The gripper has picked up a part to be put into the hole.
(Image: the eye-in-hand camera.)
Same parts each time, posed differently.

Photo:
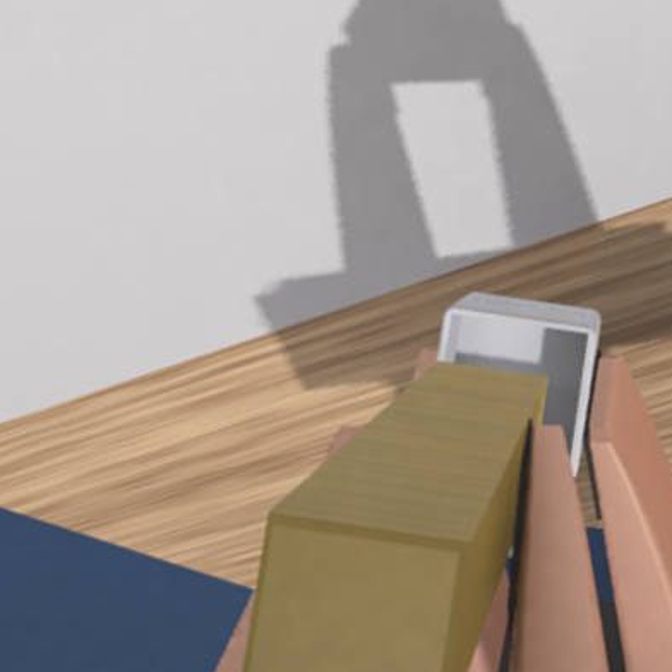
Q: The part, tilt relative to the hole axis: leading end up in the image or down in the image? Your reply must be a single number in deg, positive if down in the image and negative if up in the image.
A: 0

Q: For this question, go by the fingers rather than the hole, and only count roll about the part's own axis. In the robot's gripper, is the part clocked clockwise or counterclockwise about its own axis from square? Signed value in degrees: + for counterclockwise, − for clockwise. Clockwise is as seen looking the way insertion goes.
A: -8

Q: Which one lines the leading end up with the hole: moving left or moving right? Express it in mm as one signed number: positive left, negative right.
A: -1.5

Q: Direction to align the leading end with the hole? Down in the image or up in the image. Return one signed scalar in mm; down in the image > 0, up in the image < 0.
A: -1.1

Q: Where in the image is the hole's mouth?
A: (509, 393)

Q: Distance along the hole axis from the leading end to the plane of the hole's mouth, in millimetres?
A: Can't tell exactly when looking along the axis: about 1 to 22 mm. A side view would settle it.

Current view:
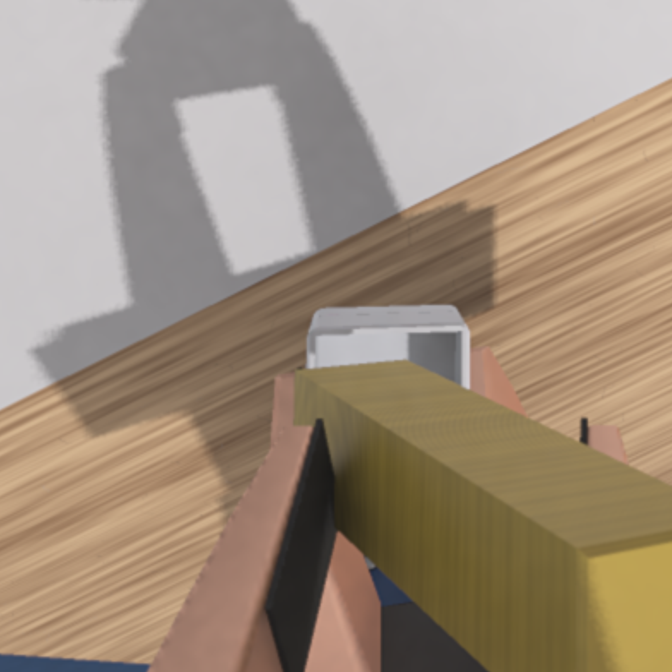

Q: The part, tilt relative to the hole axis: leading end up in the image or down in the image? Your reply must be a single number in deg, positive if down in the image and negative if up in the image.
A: -2

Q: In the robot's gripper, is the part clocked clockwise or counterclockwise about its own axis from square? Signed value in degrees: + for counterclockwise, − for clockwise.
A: -1

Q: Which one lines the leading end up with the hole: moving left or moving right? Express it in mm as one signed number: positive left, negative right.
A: -5.7

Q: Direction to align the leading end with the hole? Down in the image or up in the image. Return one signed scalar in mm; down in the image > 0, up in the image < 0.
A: 1.0

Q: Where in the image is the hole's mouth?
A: (388, 406)

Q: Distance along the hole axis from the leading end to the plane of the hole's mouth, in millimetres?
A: Can't tell exactly when looking along the axis: about 0 to 18 mm. A side view would settle it.

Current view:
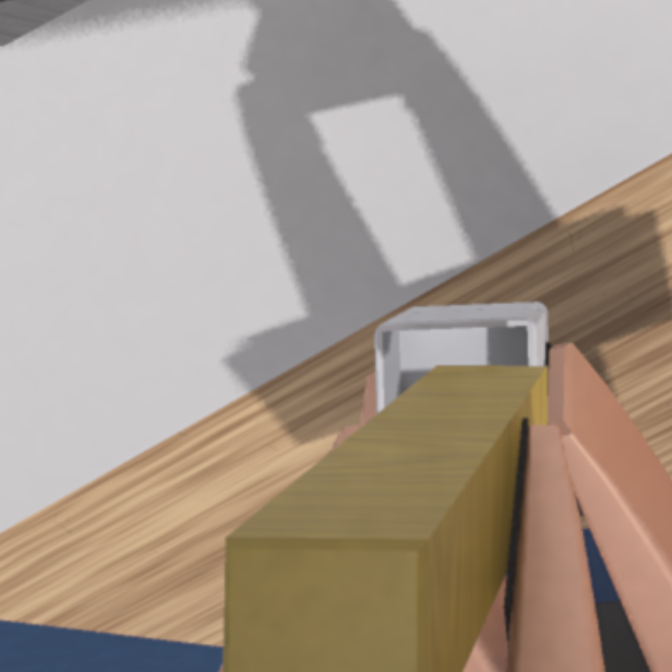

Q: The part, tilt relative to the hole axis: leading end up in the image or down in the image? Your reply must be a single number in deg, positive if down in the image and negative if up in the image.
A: -1

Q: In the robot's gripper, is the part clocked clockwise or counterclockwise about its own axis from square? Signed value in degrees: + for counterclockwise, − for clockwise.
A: 0

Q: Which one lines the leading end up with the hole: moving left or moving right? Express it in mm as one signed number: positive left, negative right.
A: 6.4

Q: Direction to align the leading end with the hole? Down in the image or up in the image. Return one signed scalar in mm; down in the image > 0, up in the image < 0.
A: -0.9

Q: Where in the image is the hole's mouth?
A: (456, 402)

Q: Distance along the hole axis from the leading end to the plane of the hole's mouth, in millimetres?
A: Can't tell exactly when looking along the axis: about 0 to 13 mm. A side view would settle it.

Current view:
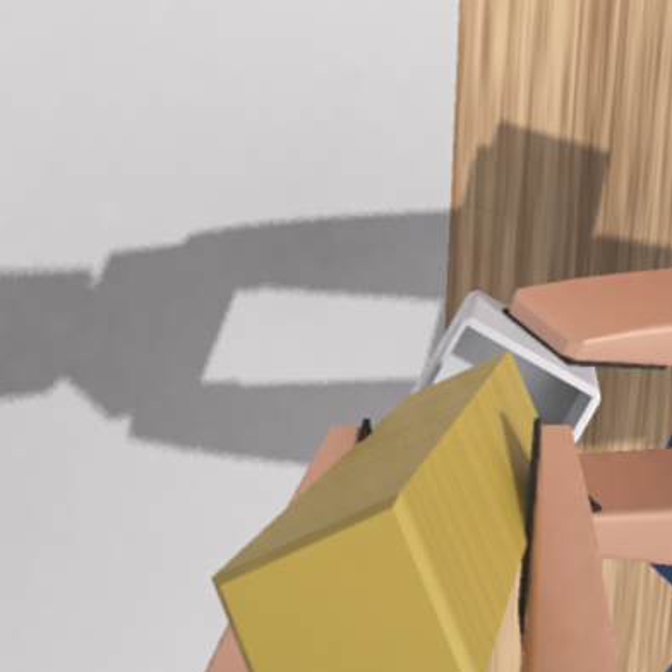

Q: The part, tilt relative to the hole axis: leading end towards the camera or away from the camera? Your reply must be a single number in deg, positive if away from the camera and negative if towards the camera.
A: 4

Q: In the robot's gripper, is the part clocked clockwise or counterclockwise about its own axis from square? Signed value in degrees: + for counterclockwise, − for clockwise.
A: 24

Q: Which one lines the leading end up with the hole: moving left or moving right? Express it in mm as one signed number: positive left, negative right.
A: -1.7

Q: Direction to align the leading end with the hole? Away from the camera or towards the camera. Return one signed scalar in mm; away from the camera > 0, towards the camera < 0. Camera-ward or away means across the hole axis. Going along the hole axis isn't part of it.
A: 2.4

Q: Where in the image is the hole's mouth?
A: (493, 425)

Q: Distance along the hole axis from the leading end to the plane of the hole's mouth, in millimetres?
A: 9.0 mm

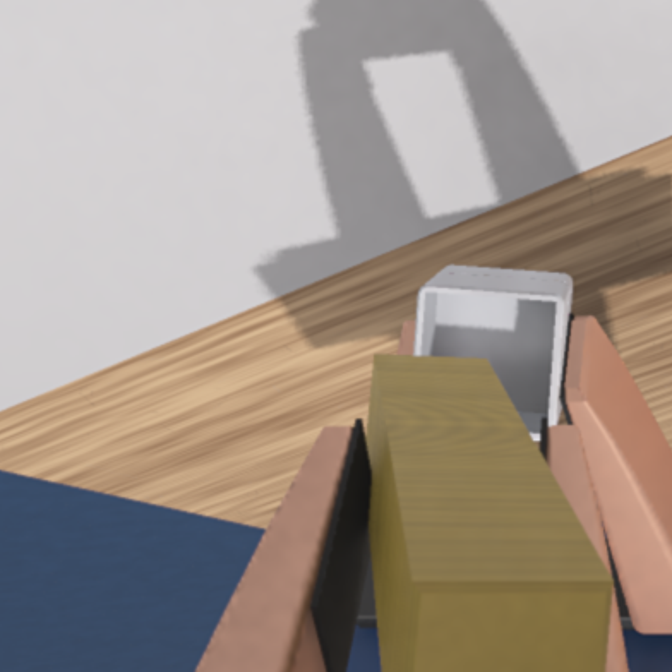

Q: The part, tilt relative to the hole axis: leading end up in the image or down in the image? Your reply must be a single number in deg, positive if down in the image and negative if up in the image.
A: -1

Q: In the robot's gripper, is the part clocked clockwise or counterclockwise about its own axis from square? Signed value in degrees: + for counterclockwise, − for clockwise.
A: -6

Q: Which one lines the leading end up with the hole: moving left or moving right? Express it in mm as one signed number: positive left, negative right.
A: -4.6

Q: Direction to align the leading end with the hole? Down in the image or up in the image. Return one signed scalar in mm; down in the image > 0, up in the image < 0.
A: -0.5

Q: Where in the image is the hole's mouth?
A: (486, 362)

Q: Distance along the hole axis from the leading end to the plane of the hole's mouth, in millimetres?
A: Can't tell exactly when looking along the axis: about 11 to 33 mm. A side view would settle it.

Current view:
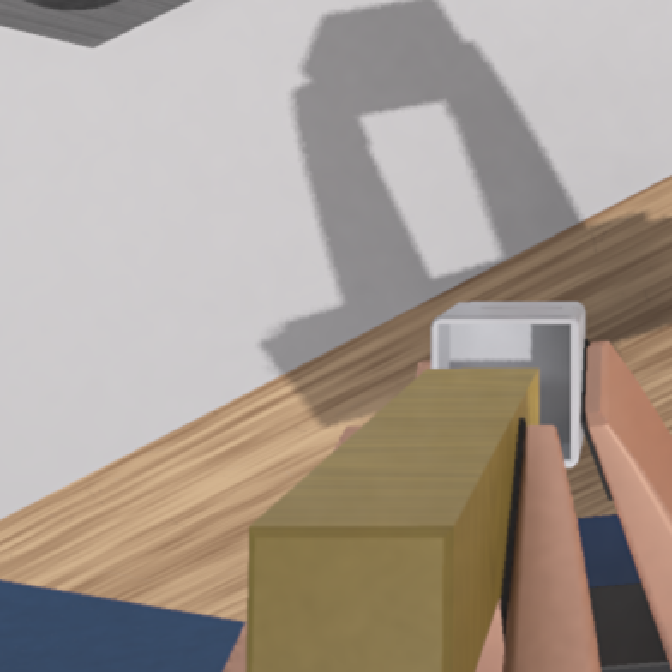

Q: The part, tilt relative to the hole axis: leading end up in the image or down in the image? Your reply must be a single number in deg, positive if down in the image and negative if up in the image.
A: 0

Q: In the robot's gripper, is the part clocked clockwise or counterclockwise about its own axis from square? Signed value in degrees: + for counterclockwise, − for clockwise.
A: 0

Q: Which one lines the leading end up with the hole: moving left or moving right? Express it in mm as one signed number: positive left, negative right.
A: 0.0

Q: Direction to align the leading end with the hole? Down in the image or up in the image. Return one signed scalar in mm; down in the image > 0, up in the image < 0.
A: 0.0

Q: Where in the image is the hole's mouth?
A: (504, 391)

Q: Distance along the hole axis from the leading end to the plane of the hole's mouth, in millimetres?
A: Can't tell exactly when looking along the axis: about 9 to 31 mm. A side view would settle it.

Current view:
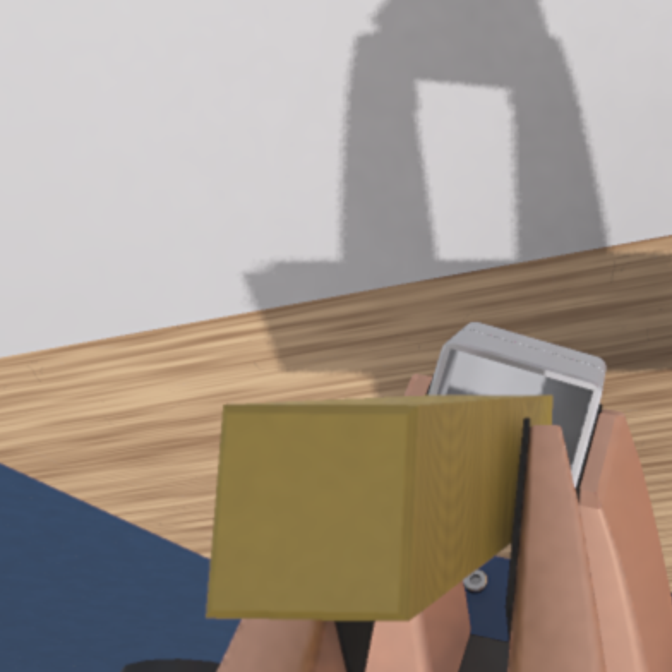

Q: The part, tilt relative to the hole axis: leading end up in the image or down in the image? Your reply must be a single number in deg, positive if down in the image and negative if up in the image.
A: 9

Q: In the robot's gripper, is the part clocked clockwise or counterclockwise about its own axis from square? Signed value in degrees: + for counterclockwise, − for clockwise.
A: 0

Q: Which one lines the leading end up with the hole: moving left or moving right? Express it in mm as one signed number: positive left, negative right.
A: 0.0

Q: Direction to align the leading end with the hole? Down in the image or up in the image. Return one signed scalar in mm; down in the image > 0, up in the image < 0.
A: -0.3

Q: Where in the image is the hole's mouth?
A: (500, 443)

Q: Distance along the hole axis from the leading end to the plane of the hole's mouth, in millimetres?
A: Can't tell exactly when looking along the axis: about 0 to 8 mm. A side view would settle it.

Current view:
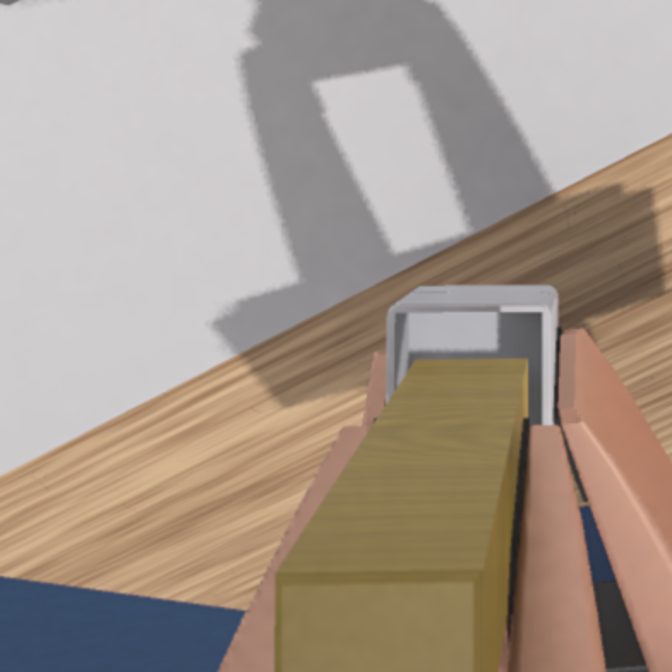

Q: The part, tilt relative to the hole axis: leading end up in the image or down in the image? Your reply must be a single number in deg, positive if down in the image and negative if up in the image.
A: -2

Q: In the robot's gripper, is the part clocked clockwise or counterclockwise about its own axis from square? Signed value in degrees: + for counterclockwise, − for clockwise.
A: 0

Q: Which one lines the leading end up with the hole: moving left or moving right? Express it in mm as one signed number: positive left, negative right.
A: 1.3

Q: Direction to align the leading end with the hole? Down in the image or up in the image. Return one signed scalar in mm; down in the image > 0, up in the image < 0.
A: -2.4

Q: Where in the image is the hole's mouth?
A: (468, 387)

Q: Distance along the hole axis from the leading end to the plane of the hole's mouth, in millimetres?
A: Can't tell exactly when looking along the axis: about 0 to 10 mm. A side view would settle it.
